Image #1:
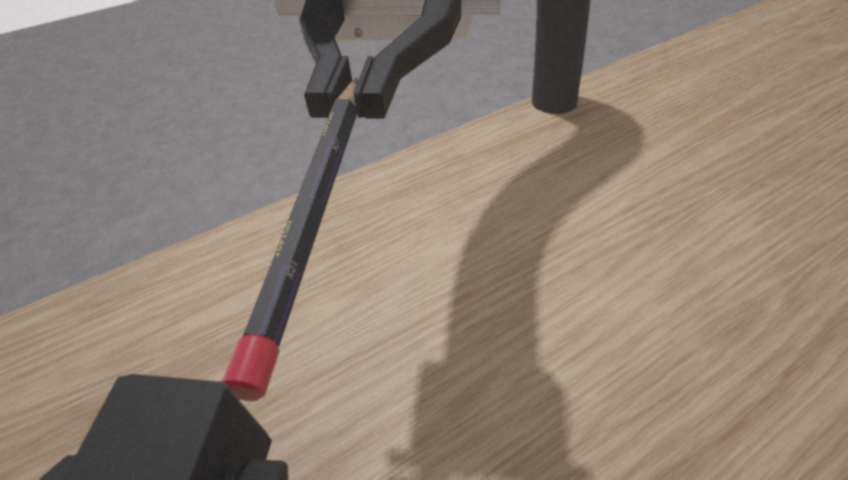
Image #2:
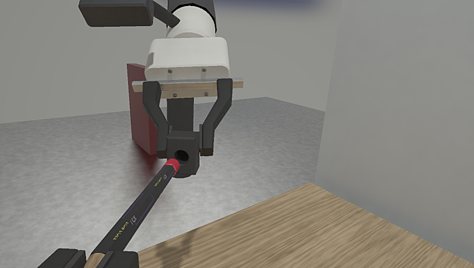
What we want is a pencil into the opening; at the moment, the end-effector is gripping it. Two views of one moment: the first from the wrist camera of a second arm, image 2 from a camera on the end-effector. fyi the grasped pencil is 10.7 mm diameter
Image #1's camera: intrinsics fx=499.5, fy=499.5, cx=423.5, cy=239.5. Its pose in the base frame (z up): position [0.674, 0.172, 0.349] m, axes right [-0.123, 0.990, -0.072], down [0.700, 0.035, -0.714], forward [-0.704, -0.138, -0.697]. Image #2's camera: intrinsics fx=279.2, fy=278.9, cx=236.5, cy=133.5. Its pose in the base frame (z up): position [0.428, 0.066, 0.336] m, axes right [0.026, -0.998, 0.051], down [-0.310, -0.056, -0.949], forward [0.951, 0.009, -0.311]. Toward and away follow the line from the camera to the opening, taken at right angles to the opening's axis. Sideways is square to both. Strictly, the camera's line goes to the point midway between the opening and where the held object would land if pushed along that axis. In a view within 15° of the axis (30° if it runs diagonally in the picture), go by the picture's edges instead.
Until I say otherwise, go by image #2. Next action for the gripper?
Shift the pencil 5.1 mm right and 4.2 mm up in the image. Then slide it straight in.
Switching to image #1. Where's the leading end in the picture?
(241, 393)
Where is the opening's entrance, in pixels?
(205, 406)
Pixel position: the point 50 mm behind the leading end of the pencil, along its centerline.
(300, 233)
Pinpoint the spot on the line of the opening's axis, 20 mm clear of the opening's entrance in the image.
(237, 327)
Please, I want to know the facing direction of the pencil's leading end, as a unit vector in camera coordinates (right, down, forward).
[-0.12, 0.76, -0.64]
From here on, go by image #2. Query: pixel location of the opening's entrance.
(181, 157)
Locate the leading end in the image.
(173, 164)
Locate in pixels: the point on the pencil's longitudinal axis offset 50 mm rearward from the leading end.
(152, 192)
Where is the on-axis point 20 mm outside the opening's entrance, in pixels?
(174, 166)
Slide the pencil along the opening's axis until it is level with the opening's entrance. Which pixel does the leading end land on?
(174, 162)
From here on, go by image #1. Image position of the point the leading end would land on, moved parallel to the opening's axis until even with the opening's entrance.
(233, 415)
